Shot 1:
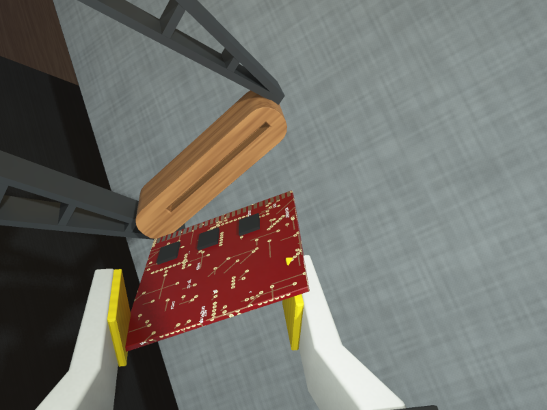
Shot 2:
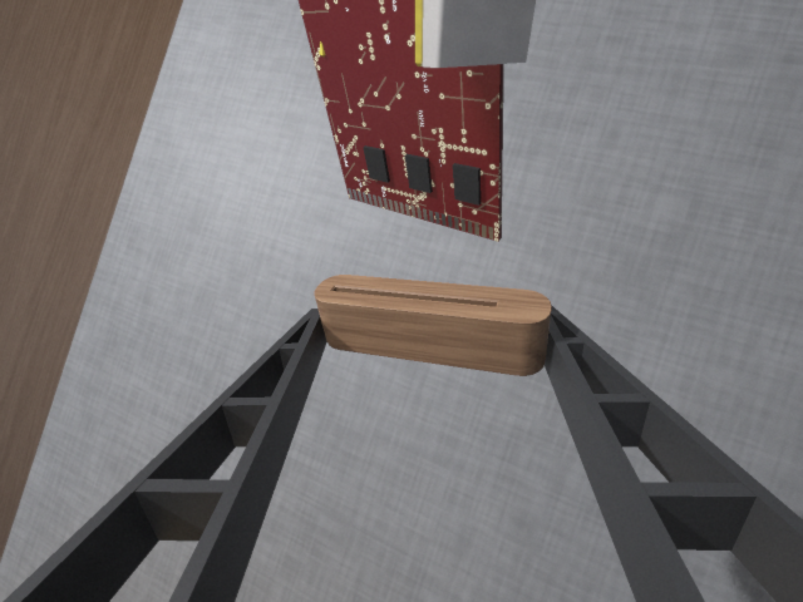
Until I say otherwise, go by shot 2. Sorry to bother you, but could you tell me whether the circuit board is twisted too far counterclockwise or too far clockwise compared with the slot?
Clockwise
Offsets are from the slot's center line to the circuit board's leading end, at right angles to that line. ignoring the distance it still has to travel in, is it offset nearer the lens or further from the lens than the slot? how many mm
further from the lens, 3.5 mm
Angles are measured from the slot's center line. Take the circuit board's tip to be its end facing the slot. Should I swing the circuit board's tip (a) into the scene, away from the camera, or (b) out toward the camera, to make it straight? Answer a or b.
b
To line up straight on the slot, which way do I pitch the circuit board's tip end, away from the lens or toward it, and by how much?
Toward the lens, 7°
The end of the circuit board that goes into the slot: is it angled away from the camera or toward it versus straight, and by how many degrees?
Away from the camera, 7°
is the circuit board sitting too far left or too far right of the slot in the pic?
too far right
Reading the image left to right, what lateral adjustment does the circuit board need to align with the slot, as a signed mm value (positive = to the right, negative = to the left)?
-4.4 mm
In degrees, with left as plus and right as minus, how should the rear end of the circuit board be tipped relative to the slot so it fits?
-3°
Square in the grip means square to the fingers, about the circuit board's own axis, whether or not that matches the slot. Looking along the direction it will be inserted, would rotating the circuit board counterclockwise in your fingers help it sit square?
No
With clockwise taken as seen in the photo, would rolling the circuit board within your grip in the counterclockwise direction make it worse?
Yes
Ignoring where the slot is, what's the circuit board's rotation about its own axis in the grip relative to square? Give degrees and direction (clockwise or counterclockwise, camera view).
21° counterclockwise
